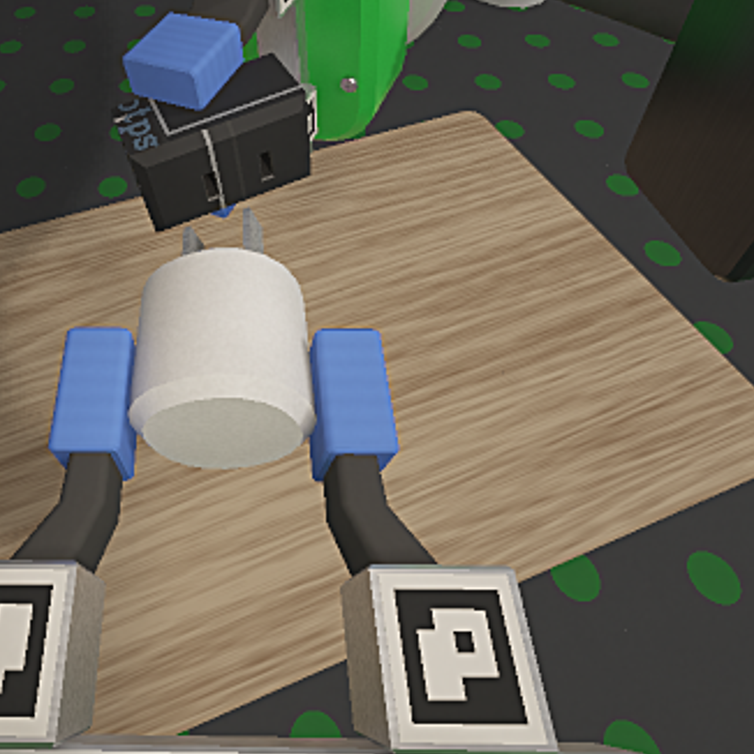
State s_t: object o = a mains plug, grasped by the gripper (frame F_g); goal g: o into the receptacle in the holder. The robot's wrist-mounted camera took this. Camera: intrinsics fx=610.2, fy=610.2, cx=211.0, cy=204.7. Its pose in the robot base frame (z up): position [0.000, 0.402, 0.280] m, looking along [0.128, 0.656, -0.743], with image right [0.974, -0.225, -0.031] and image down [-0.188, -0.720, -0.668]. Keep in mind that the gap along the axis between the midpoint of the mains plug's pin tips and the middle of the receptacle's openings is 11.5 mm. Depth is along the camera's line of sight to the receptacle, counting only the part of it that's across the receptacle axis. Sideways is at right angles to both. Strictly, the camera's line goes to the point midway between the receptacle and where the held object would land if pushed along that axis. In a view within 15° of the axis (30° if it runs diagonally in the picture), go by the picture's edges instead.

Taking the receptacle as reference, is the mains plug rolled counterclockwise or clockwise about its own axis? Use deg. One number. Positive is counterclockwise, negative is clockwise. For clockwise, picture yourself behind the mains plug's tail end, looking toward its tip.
16

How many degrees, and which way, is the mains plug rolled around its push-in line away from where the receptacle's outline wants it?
16° counterclockwise.

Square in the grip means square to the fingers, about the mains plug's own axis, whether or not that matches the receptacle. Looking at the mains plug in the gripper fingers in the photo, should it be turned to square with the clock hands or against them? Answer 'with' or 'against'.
with

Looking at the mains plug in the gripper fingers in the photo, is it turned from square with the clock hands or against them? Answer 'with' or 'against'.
against

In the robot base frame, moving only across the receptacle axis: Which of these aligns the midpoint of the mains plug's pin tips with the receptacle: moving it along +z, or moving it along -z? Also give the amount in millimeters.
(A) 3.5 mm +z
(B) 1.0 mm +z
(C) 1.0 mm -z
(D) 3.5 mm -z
B

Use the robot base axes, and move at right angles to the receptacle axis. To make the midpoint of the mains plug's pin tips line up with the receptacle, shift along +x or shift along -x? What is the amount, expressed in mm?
7.9 mm +x

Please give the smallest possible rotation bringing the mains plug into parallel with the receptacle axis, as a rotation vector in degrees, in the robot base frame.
[0, 1, 20]

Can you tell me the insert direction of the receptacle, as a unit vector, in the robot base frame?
[-0.11, 0.99, -0.06]

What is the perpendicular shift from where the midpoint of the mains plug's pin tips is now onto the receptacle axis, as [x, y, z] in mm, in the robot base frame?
[7.9, 0.9, 1.0]

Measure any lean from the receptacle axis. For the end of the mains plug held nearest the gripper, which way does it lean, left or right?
left

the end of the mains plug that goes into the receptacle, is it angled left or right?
right
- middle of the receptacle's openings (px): x=239, y=176
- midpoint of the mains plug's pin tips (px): x=222, y=226
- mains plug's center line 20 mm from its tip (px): x=222, y=309
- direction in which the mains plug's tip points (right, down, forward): [0.01, -0.70, 0.71]
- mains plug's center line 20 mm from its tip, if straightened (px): x=261, y=302
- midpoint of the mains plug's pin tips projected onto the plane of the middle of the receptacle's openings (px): x=204, y=189
